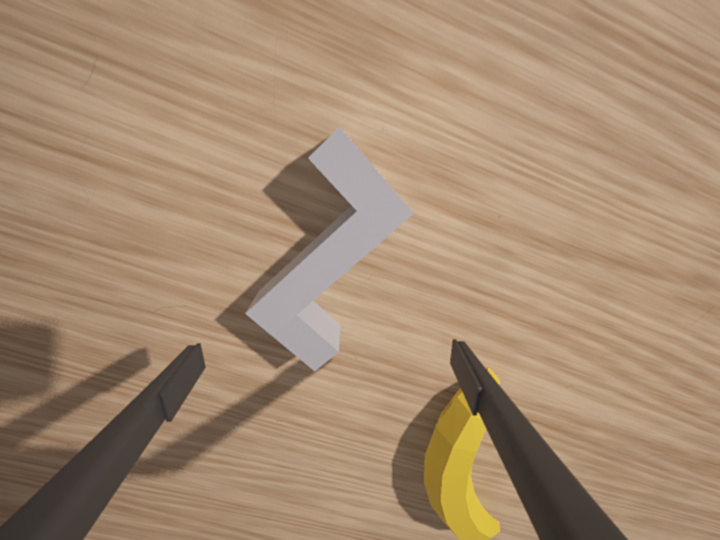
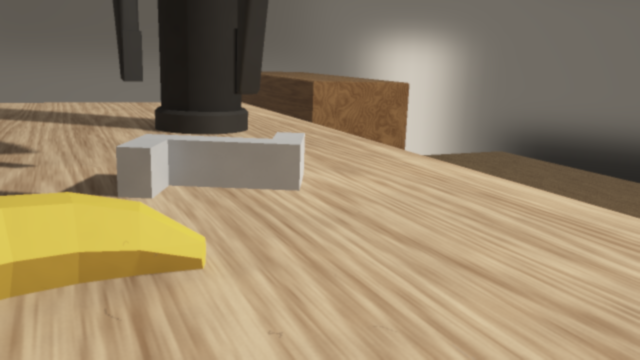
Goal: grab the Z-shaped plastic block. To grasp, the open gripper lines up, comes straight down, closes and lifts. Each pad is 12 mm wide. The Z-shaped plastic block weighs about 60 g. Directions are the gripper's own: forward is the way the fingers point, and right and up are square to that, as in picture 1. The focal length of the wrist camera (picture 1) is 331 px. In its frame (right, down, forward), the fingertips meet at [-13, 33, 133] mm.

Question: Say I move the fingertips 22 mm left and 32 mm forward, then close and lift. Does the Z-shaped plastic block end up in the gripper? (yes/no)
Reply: yes

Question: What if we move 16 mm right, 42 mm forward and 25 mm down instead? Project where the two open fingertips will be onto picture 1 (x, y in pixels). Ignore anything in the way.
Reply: [274, 345] and [454, 343]

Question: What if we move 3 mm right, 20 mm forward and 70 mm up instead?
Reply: [201, 167] and [462, 166]

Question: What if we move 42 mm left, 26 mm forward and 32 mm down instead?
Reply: [151, 378] and [348, 374]

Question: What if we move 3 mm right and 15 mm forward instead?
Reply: [225, 334] and [448, 331]

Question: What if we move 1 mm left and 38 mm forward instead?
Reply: [232, 309] and [427, 307]

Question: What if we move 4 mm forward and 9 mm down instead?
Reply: [212, 367] and [445, 363]

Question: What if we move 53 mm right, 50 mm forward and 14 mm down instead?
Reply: [341, 321] and [517, 318]
